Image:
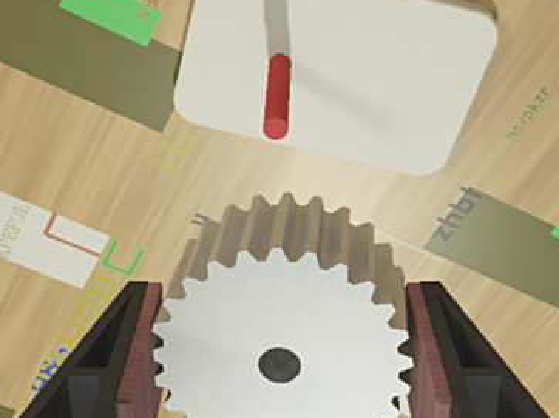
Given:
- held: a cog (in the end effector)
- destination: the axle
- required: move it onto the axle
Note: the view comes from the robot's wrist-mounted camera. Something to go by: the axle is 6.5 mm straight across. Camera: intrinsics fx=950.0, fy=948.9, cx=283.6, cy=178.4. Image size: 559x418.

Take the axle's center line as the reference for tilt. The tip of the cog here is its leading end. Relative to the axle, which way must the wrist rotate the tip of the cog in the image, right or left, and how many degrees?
Left, 4 degrees
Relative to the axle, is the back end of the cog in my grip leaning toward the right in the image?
No
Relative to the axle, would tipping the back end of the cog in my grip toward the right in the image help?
Yes
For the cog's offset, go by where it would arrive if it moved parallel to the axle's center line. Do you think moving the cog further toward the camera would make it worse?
Yes
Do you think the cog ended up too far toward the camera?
Yes
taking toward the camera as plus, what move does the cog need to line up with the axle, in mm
-13.2 mm
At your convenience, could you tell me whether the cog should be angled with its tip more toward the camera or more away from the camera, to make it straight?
Toward
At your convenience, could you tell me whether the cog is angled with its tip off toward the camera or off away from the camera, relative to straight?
Away
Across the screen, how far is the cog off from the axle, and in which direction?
4.8 mm to the right
